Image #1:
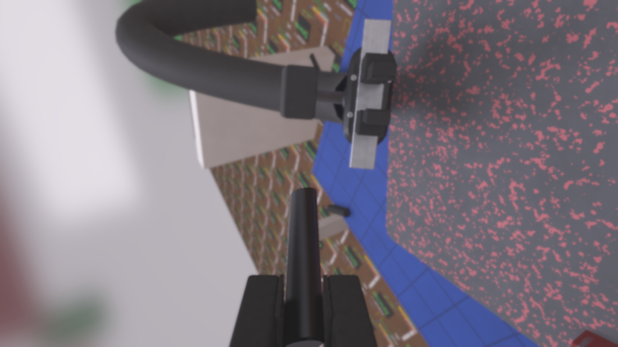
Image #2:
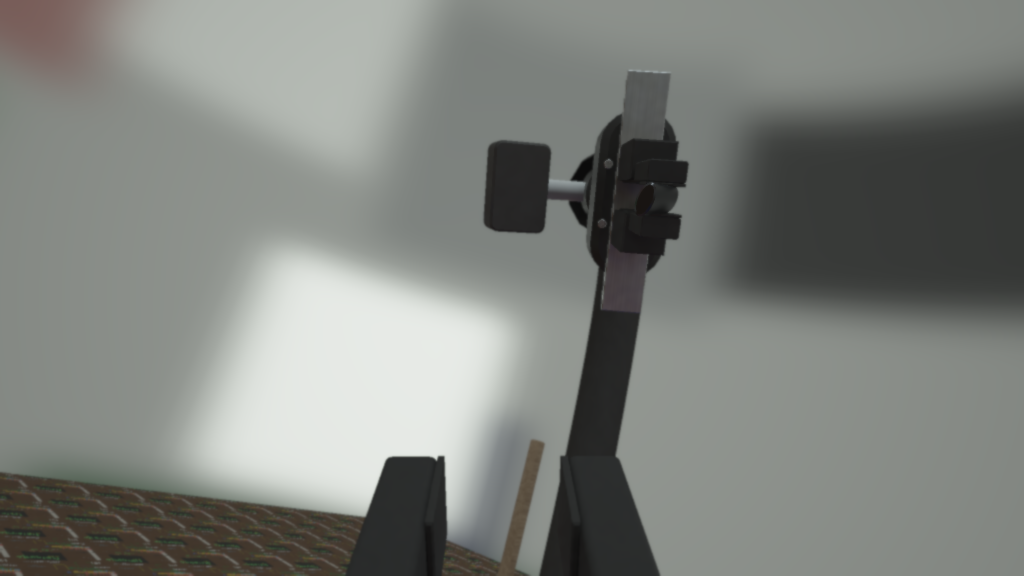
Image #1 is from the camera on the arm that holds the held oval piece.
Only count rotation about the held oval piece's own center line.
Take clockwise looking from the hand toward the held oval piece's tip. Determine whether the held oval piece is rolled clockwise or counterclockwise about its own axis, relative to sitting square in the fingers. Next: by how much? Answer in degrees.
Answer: counterclockwise, 16.6 deg

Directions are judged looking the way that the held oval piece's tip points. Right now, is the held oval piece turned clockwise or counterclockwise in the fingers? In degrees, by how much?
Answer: counterclockwise, 16.6 deg

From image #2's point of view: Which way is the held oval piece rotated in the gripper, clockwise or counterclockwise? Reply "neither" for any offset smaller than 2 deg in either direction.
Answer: clockwise
